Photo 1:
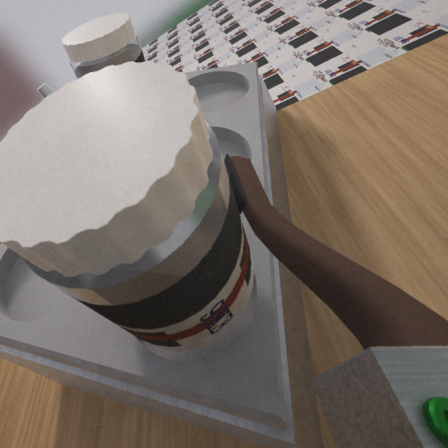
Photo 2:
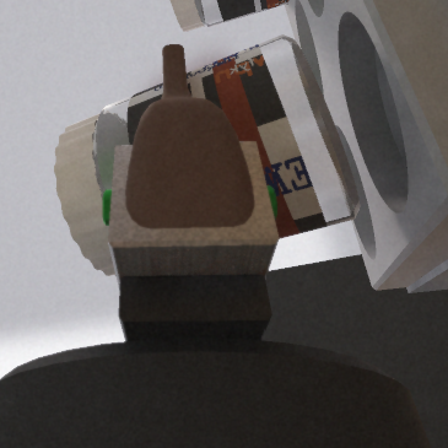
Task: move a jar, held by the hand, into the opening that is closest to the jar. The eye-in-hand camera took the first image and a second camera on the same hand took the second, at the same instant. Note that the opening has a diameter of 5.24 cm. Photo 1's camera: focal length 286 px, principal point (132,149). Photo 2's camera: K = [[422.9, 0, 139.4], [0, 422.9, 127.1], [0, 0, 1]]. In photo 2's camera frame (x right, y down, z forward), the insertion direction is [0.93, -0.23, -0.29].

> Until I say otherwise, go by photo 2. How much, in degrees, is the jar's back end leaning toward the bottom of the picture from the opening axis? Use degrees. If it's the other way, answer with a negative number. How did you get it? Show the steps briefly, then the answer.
Leading end at (323,122)
50 mm back along its center line: (153,178)
If it were straight, that would be at (147,160)
The difference has a component of 19.2 px toward the bottom of the picture
At about 3.35 px/mm, that's 19.2 / 3.35 = 5.7 mm
Its back end leans asin(5.7 / 50) = 7° that way, so its leading end points toward the top of the picture
So: 7
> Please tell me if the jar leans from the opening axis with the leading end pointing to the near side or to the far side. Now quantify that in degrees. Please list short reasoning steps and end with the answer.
Leading end at (323,122)
50 mm back along its center line: (153,178)
If it were straight, that would be at (147,160)
The difference has a component of 1.2 px to the far side
At about 0.96 px/mm, that's 1.2 / 0.96 = 1.2 mm
Its back end leans asin(1.2 / 50) = 1° that way, so its leading end points to the near side
So: 1° to the near side
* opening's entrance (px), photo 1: (182,278)
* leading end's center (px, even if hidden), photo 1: (177,266)
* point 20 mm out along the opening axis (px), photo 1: (171,252)
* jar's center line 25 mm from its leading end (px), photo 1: (153,233)
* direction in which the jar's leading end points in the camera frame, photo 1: [0.39, 0.66, 0.64]
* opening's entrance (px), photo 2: (367,111)
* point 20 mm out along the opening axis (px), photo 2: (287,129)
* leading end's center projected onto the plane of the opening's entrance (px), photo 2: (367,112)
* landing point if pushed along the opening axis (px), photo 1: (183,279)
